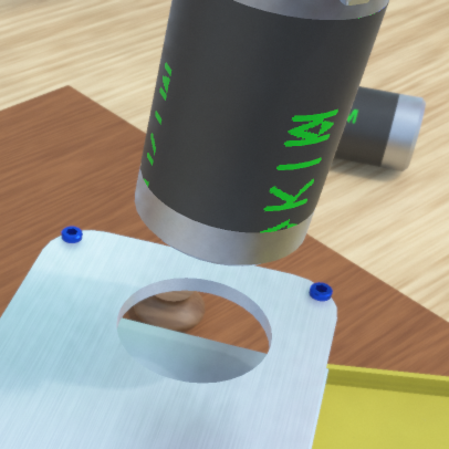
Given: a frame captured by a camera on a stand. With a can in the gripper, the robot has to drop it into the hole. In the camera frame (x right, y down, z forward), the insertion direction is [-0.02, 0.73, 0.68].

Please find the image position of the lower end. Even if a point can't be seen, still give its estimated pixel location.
[218, 216]

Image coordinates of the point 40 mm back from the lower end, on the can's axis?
[265, 45]

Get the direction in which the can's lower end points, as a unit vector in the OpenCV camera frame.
[-0.12, 0.73, 0.68]

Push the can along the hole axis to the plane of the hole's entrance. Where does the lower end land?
[199, 344]

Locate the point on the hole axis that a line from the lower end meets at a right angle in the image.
[211, 200]

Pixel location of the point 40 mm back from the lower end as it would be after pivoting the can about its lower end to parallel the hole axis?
[244, 43]

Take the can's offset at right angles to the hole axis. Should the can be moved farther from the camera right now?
Yes

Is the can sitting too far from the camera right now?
No

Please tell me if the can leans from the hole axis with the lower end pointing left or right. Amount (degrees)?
left, 6°

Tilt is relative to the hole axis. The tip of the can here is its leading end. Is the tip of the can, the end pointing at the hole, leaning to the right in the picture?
No
